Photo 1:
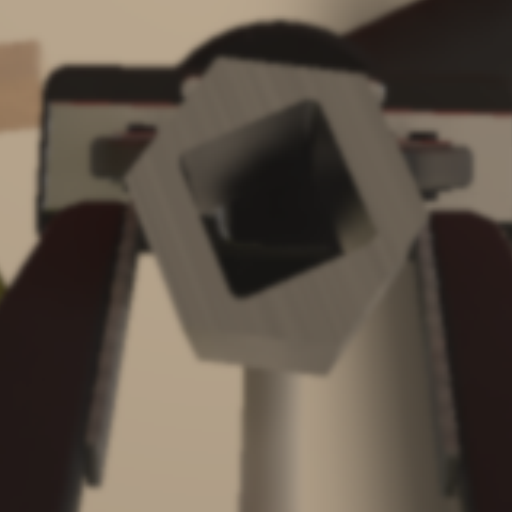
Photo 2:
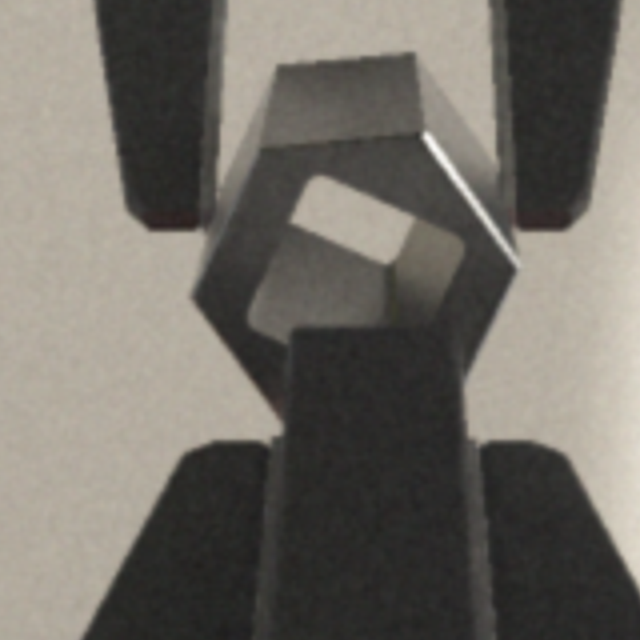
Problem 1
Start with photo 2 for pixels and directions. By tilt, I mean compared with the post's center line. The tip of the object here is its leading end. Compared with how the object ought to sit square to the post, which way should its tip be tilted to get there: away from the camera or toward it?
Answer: Away from the camera
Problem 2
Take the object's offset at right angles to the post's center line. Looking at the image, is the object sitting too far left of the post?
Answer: Yes
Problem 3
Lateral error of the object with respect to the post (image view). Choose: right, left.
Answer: Left
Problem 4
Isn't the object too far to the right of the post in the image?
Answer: No
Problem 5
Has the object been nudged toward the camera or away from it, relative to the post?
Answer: Toward it
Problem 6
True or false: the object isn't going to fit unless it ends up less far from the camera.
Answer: False
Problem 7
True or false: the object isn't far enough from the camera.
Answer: True
